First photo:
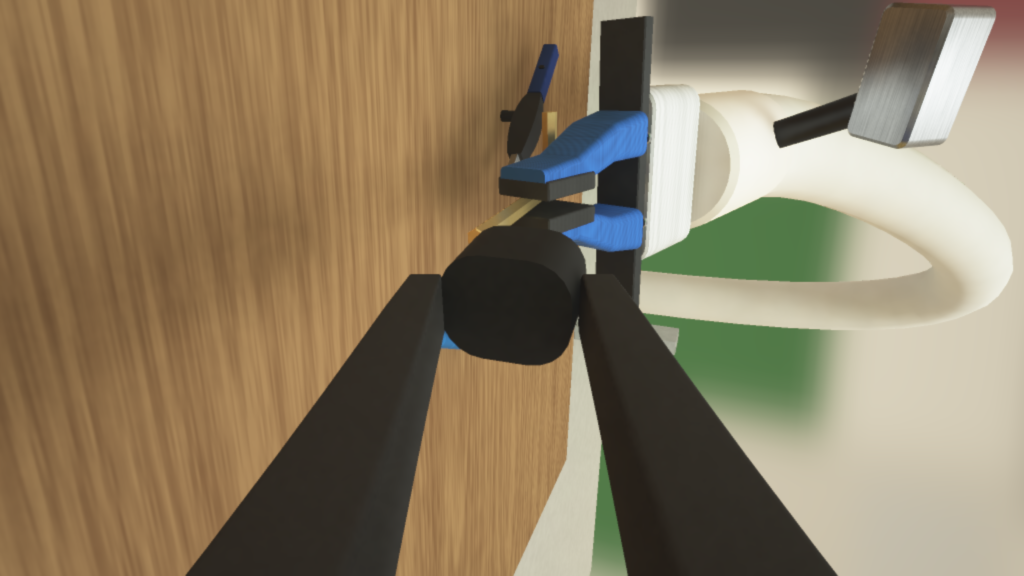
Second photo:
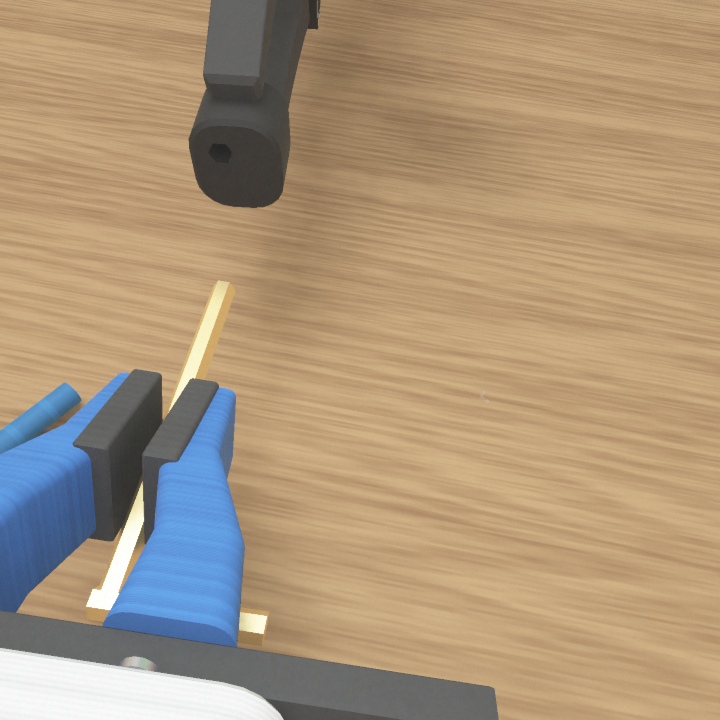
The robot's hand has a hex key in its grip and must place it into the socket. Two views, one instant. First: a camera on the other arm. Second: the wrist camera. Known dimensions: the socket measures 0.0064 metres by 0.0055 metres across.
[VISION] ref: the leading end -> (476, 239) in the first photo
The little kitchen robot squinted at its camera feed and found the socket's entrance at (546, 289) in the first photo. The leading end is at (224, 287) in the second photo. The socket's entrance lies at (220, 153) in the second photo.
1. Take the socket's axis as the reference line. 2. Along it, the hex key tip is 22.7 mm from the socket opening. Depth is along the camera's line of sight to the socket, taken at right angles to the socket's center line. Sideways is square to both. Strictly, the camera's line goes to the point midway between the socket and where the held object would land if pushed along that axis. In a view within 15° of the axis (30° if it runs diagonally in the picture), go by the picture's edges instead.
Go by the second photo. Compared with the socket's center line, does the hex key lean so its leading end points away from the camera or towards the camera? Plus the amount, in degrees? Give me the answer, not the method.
away, 1.0°
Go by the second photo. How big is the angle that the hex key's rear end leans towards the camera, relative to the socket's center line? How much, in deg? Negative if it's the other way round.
1.0
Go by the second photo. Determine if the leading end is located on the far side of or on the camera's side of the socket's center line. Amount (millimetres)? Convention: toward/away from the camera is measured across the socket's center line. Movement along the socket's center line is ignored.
far side, 22.7 mm
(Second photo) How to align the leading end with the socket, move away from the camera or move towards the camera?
towards
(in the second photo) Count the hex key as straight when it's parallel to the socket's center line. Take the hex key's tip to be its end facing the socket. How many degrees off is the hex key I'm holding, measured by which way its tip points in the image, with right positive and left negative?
5.2°
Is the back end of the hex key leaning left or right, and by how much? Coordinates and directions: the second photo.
Left, 5.2°
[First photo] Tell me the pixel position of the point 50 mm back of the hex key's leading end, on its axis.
(528, 201)
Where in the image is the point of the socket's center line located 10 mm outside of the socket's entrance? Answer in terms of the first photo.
(554, 272)
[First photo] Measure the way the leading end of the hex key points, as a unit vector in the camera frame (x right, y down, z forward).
[-0.31, 0.34, -0.89]
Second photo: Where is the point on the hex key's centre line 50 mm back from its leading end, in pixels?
(163, 455)
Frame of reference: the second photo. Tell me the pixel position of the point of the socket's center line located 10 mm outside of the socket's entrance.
(213, 179)
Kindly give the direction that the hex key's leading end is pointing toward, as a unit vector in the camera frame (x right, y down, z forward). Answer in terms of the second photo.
[0.12, -0.78, 0.62]
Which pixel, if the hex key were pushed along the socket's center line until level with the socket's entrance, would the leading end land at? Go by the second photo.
(238, 227)
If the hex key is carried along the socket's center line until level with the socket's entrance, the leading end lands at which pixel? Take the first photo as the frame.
(445, 272)
